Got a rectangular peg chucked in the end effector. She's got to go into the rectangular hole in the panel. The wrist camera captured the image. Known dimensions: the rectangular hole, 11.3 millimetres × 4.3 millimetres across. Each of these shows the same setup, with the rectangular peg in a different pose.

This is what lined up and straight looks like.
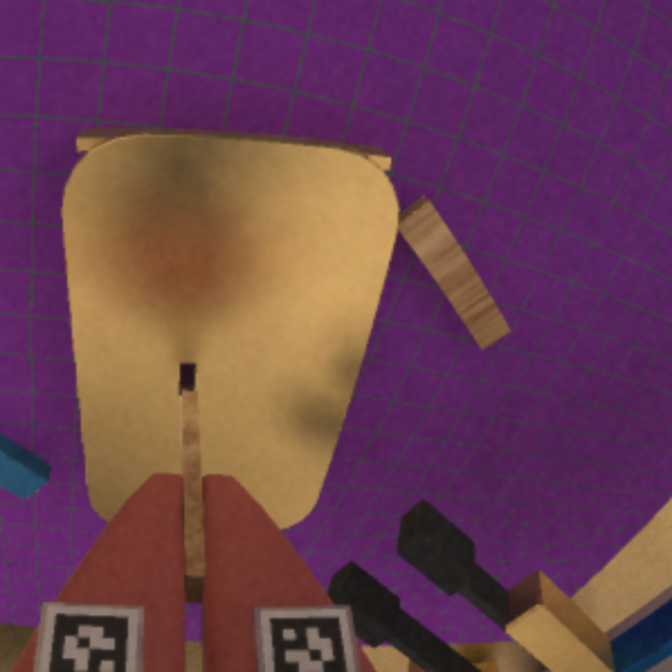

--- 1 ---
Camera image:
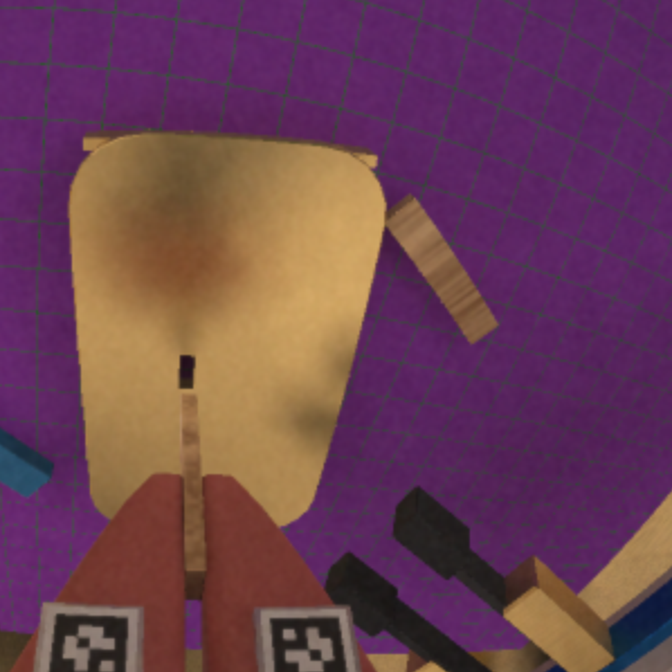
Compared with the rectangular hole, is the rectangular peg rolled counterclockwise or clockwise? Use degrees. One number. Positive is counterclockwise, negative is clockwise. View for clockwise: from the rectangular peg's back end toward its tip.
0
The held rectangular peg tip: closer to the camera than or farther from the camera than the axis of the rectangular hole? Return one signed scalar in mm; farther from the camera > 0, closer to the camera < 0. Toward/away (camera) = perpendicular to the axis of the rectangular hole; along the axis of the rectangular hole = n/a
-0.1
